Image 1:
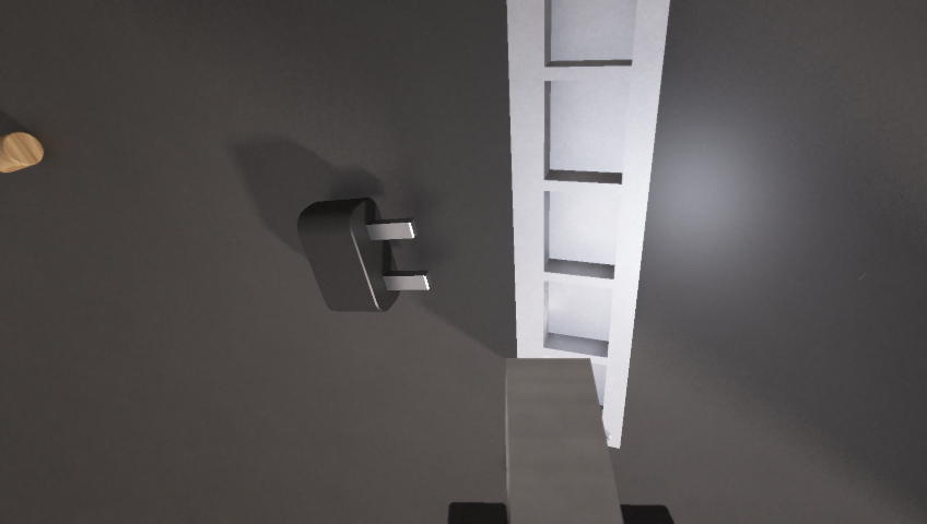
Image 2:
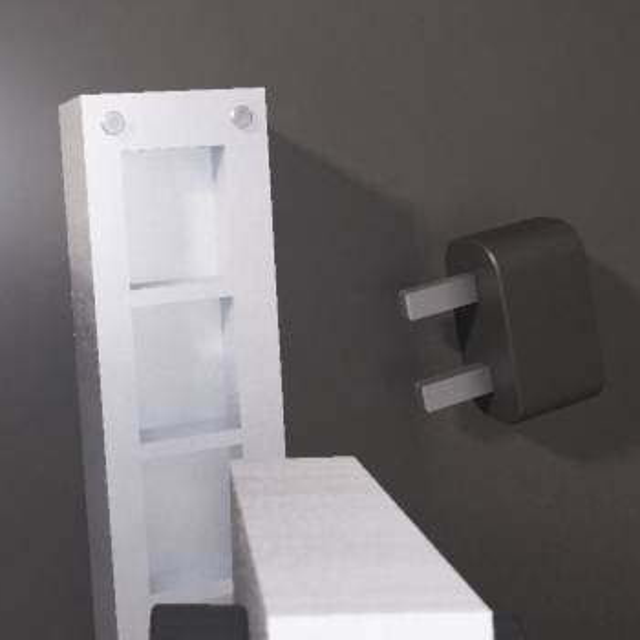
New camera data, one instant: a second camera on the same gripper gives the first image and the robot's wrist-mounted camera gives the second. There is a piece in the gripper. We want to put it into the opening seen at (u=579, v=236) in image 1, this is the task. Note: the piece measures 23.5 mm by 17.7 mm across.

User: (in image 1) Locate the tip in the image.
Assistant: (545, 393)
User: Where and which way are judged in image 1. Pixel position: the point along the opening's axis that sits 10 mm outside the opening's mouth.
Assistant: (574, 253)
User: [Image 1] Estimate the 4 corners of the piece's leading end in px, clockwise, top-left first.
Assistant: (505, 357), (590, 357), (580, 425), (505, 424)
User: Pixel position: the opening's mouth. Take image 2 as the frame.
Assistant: (196, 518)
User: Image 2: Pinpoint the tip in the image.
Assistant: (294, 542)
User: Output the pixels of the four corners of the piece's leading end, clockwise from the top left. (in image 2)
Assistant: (228, 459), (353, 456), (360, 626), (234, 629)
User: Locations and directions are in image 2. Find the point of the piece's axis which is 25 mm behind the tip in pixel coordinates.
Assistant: (323, 614)
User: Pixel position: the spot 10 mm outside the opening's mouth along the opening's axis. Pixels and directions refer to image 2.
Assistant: (213, 539)
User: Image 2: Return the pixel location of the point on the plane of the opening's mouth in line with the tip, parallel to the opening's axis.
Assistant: (192, 441)
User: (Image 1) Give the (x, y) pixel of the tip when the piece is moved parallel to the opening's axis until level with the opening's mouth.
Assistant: (577, 281)
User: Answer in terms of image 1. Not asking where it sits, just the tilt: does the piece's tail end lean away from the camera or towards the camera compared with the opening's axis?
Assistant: away
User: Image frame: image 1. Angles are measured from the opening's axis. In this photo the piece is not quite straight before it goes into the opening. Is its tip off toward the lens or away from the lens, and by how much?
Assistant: Toward the lens, 4°
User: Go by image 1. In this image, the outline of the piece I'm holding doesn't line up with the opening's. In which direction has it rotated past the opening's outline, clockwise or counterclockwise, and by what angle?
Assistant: Clockwise, 3°.
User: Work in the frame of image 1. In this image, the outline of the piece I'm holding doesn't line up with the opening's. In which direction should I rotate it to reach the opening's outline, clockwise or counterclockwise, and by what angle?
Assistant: Counterclockwise, 3°.
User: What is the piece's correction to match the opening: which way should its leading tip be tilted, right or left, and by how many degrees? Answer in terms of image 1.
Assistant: Right, 17 degrees
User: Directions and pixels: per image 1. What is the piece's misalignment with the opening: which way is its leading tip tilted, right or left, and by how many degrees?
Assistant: Left, 17 degrees
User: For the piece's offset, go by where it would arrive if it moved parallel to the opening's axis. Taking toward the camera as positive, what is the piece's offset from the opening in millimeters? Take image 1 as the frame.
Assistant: -15.0 mm
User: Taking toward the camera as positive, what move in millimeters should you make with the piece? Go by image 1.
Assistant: 15.0 mm
